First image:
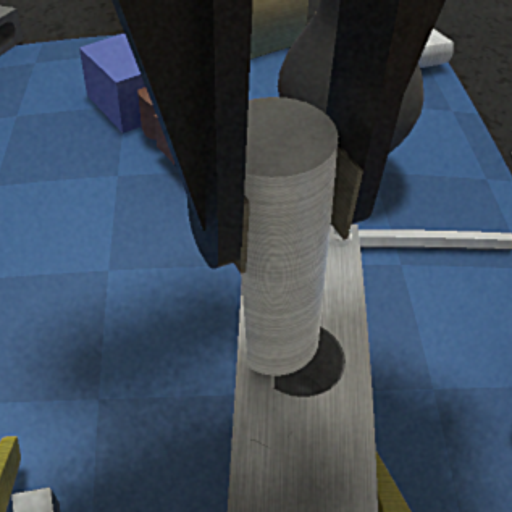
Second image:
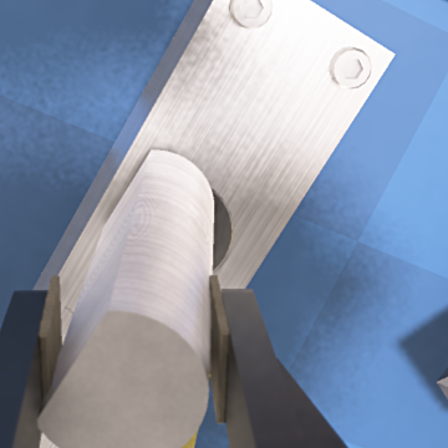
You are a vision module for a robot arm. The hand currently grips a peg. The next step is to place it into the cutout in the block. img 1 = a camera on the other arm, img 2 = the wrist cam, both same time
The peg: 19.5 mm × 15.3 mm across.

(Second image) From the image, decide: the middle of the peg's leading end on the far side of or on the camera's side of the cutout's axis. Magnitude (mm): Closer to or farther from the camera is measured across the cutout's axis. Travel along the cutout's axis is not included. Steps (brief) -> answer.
The second image: tip at [155, 206], cutout at [175, 234]
The first image: tip at [275, 337], cutout at [300, 357]
Let g be the gap along the axis, d the offset away from the second image's camera, and s the offset to the right in the second image
s ≈ -2.8 mm
In the second image it looks -5.0 mm out along the axis: 0.36 g + 0.93 d + 0.02 s = -5.0
In the first image it looks 3.4 mm out along the axis: 0.57 g - 0.59 d + 0.58 s = 3.4
Solving: g = 2.4 mm, d = -6.2 mm
So: Camera's side, 6.2 mm

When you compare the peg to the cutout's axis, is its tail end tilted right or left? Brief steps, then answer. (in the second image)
Tip at [155, 206]
50 mm back along its center line: [124, 355]
If it were straight, that would be at [167, 347]
The difference has a component of 43.1 px left
At about 8.76 px/mm, that's 43.1 / 8.76 = 4.9 mm
Its tail end leans asin(4.9 / 50) = 6° that way, so its tip points right
So: Left

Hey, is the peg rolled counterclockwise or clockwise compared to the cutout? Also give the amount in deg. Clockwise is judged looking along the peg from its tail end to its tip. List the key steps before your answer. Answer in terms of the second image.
Across its tip, its midline runs from [115, 182] to [194, 228]
Matched to the cutout, that would run from [115, 183] to [195, 227]
So it's rolled about 2° clockwise
So: Clockwise, 2°
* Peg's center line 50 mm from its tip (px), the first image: [273, 171]
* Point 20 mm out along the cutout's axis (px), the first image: [310, 301]
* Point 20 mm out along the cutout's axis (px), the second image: [181, 280]
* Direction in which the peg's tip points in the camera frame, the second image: [-0.01, -0.39, 0.92]
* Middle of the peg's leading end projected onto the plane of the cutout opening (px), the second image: [155, 201]
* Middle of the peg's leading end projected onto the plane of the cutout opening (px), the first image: [274, 343]

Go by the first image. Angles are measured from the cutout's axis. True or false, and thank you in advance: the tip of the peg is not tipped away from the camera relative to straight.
False
